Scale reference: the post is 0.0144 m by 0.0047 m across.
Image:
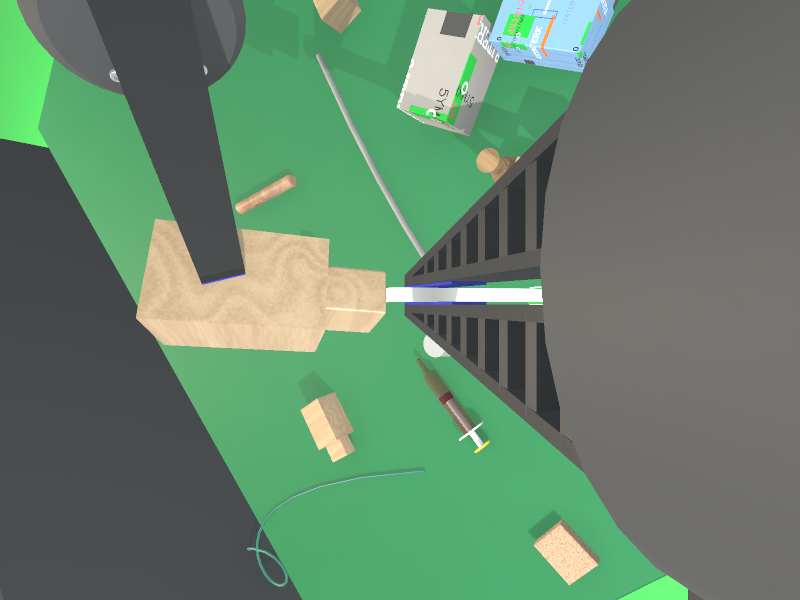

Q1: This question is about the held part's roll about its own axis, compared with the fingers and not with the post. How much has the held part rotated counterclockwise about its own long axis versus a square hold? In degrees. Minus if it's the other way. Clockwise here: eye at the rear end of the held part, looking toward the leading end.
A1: -2
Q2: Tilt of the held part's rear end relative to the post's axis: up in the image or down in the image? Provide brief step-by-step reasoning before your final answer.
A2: Leading end at (377, 303)
50 mm back along its center line: (210, 290)
If it were straight, that would be at (209, 303)
The difference has a component of 13.3 px up in the image
At about 3.43 px/mm, that's 13.3 / 3.43 = 3.9 mm
Its rear end leans asin(3.9 / 50) = 4° that way, so its leading end points down in the image
=> up
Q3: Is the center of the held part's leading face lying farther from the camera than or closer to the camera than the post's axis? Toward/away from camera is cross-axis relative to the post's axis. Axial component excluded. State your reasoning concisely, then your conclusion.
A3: Leading end at (377, 303), post at (383, 295)
Gap along the axis ≈ 3.6 mm
Pushed straight on, it lands at (387, 303)
Its miss has a component of 4.9 px closer to the camera
Scale that way ≈ 0.71 px/mm
Offset = 4.9 / 0.71 = 6.9 mm
=> closer
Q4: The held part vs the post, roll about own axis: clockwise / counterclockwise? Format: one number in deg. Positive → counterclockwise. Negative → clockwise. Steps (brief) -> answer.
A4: Across its leading end, its midline runs from (377, 324) to (377, 284)
Matched to the post, that would run from (375, 325) to (378, 282)
So it's rolled about 18° counterclockwise
=> +18
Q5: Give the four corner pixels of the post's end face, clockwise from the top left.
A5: (378, 289), (388, 287), (388, 301), (378, 301)
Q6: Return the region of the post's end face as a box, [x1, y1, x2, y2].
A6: [378, 287, 388, 301]
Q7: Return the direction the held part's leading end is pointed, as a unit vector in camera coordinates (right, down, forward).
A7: [0.96, 0.08, 0.25]
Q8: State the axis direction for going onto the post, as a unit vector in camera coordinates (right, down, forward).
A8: [0.97, 0.00, 0.26]
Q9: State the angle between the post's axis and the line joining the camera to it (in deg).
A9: 77
